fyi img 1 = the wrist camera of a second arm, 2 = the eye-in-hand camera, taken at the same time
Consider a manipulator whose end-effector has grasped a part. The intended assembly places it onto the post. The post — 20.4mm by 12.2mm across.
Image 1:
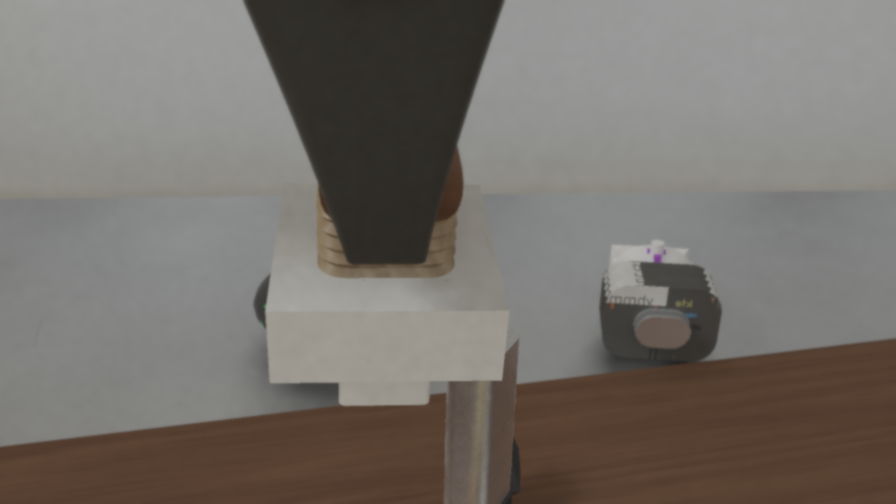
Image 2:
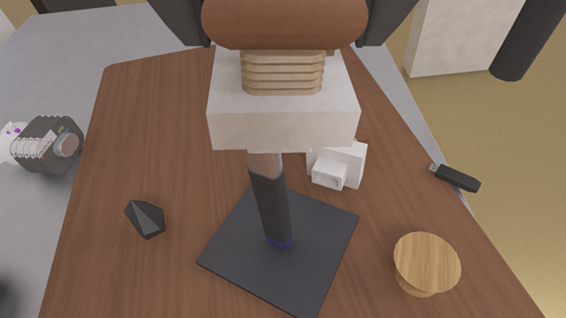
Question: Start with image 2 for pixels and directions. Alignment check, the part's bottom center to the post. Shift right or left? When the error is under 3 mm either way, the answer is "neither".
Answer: left

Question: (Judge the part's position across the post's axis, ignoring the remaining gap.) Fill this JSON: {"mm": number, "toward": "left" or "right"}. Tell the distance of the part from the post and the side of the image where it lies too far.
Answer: {"mm": 9, "toward": "right"}

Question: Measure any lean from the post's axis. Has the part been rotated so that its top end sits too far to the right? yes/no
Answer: yes

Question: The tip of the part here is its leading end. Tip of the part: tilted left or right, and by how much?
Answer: Left by 7°

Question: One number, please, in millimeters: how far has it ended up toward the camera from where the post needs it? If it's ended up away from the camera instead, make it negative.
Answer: +25 mm

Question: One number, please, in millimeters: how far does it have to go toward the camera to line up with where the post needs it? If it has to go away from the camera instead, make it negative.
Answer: -25 mm

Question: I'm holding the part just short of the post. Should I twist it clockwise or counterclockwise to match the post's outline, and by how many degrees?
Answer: Clockwise, 32 degrees.

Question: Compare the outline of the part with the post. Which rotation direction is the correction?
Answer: Clockwise

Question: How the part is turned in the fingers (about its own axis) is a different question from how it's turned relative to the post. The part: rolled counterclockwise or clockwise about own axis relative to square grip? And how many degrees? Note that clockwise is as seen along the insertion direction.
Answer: counterclockwise, 4°

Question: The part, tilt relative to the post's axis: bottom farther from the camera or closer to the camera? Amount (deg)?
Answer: closer, 1°
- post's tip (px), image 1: [484, 343]
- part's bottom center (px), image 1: [382, 365]
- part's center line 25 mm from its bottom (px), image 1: [384, 269]
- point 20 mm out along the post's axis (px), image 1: [487, 266]
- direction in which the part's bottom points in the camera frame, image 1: [-0.05, 0.85, 0.53]
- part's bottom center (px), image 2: [278, 137]
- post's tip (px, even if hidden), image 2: [253, 108]
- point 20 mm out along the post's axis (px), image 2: [246, 73]
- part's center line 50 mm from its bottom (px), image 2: [282, 24]
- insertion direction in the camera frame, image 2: [0.08, 0.65, 0.75]
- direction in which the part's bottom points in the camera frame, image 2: [-0.03, 0.67, 0.74]
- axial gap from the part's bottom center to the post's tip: 2 mm
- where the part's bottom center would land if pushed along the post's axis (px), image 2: [279, 140]
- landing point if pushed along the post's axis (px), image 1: [382, 372]

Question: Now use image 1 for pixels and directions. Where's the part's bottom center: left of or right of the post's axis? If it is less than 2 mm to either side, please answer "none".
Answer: left

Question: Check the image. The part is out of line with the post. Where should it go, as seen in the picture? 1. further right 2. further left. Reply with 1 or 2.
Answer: 1
